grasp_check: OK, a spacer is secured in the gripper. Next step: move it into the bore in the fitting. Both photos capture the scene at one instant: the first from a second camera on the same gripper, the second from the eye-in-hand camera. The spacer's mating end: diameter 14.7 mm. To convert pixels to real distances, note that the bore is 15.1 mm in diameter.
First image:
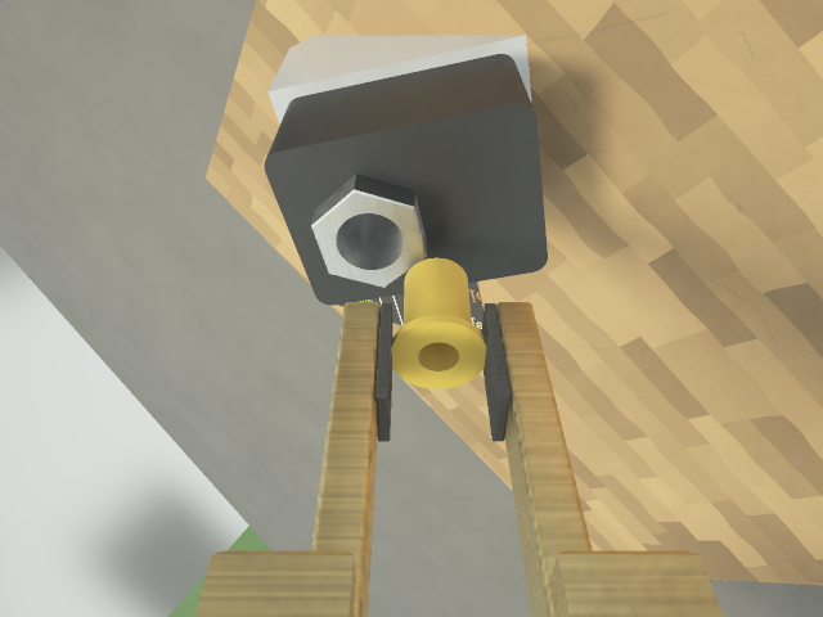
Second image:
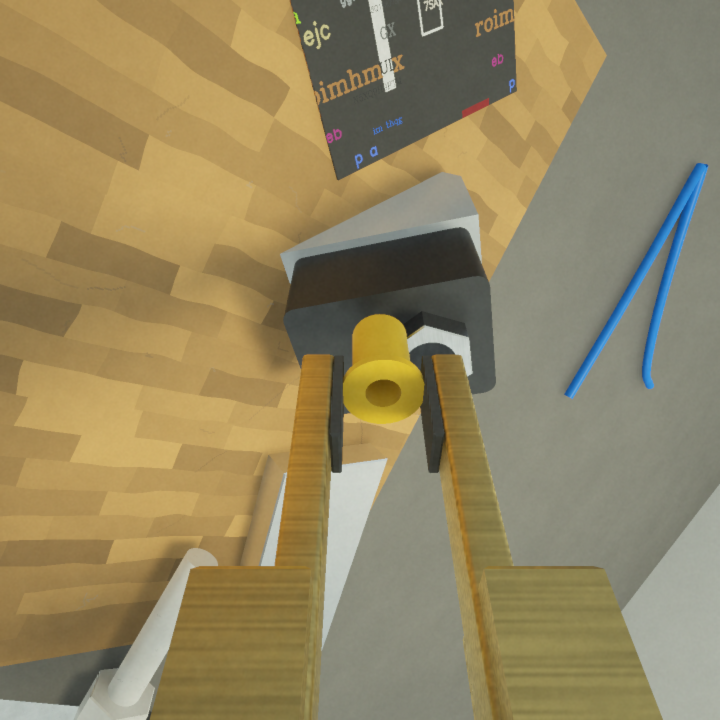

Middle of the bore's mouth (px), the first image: (369, 242)
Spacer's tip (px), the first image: (436, 283)
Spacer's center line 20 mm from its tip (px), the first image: (438, 345)
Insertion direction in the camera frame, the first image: [0.00, -0.64, 0.77]
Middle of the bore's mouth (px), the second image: (430, 363)
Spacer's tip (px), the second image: (379, 337)
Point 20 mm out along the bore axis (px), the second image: (439, 412)
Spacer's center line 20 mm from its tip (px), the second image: (382, 384)
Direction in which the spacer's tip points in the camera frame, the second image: [-0.01, -0.60, 0.80]
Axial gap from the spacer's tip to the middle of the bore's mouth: 0.1 cm
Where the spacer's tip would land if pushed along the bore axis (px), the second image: (379, 334)
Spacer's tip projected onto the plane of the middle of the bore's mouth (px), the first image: (435, 279)
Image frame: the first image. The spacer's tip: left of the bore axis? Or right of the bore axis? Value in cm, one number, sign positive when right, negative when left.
+1.5
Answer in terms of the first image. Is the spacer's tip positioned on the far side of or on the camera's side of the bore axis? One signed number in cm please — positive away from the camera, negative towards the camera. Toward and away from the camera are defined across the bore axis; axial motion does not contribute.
+1.0
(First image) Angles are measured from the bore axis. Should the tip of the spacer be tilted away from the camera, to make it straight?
Yes
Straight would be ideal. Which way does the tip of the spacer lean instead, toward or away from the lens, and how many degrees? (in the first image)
Toward the lens, 2°
